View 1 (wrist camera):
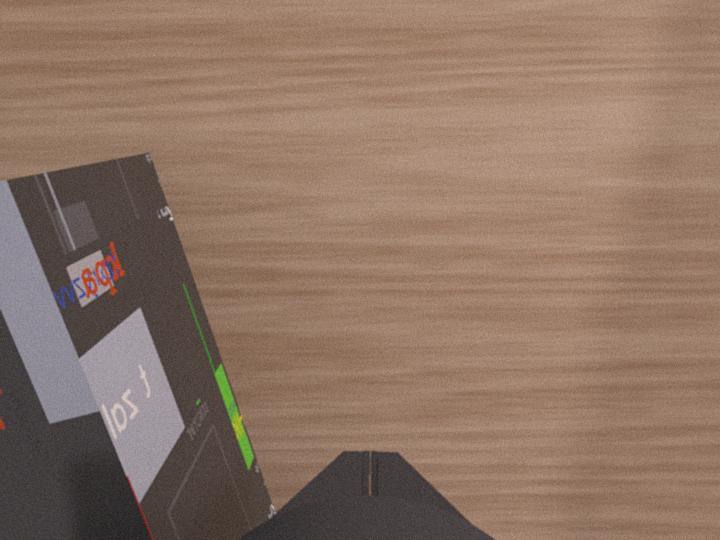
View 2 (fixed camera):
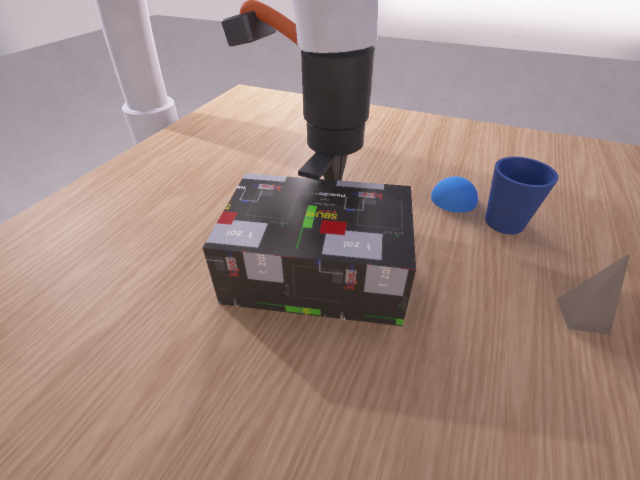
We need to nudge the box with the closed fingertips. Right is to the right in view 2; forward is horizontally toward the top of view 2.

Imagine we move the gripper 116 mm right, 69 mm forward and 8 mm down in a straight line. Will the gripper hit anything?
No
